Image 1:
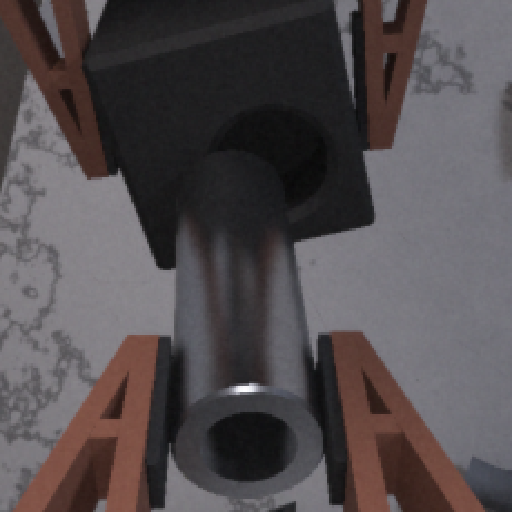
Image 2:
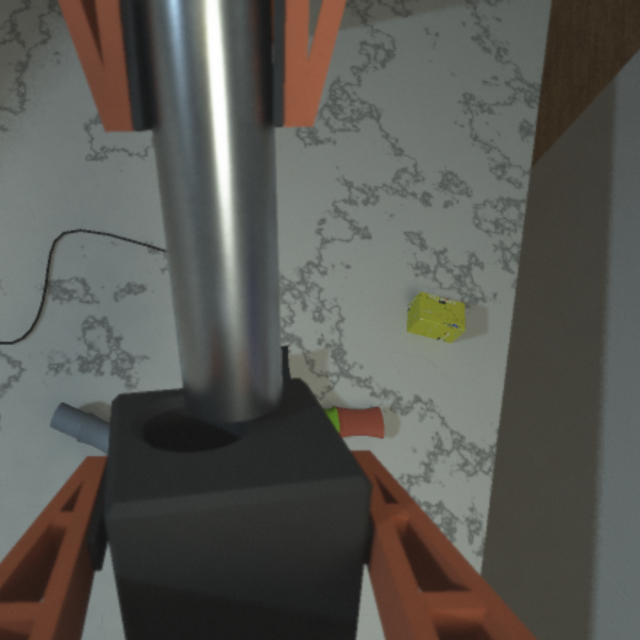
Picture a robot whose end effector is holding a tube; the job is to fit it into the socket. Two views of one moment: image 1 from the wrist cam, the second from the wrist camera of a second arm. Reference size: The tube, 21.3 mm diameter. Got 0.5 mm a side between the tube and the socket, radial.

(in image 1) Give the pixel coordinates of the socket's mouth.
[272, 167]

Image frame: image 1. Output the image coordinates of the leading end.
[231, 199]

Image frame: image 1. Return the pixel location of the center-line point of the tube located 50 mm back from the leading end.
[242, 354]

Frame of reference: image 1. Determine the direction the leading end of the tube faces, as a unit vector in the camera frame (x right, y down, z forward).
[-0.06, -0.60, 0.80]

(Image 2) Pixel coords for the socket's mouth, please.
[193, 420]

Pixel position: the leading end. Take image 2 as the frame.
[233, 399]

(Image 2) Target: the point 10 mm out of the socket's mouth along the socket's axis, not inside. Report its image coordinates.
[190, 377]

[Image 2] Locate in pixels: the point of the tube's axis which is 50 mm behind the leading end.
[214, 141]

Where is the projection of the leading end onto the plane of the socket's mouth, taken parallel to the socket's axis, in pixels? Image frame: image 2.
[233, 409]

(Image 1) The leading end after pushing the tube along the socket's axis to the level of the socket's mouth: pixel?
[231, 193]

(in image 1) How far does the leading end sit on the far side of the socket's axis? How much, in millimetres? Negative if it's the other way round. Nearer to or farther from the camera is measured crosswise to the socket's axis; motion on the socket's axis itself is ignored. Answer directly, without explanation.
5.3

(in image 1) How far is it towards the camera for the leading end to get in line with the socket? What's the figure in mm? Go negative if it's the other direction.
5.3

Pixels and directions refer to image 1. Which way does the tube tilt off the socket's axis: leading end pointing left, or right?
left

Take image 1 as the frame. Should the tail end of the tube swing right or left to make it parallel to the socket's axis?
left

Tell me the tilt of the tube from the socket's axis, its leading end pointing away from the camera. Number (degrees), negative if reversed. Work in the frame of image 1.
0

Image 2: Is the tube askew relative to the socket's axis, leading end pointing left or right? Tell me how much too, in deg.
right, 2°

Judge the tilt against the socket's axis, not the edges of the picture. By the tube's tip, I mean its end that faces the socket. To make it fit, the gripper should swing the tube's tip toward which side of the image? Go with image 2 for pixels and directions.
Left

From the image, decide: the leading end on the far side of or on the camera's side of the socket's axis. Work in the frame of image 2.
far side

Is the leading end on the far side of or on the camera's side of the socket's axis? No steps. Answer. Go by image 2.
far side

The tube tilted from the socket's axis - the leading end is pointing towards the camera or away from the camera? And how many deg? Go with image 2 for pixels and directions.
0°

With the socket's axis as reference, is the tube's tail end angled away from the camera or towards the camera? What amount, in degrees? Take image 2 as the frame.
0°
